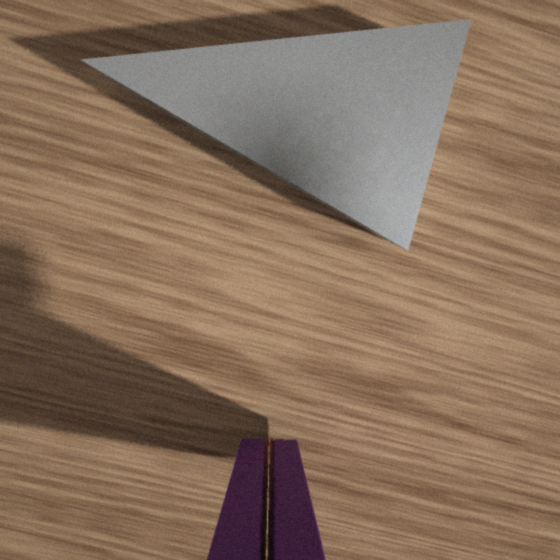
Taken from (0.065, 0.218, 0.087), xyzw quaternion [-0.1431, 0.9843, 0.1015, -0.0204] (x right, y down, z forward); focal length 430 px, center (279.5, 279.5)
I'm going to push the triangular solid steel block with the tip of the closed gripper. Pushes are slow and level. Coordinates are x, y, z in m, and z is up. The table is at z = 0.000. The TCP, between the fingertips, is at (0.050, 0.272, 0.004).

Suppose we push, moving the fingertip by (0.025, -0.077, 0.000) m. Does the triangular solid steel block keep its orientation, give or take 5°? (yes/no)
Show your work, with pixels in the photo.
The push goes from (268, 457) to (256, 50).
In the photo, it goes mostly up.
The center of mass is at (317, 122).
The push's line passes left of the center of mass.
Pushing up, left of the center of mass, turns it clockwise.
Answer: no

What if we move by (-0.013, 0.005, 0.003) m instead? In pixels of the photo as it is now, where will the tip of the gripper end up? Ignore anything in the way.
(318, 501)

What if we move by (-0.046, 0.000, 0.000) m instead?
(467, 508)
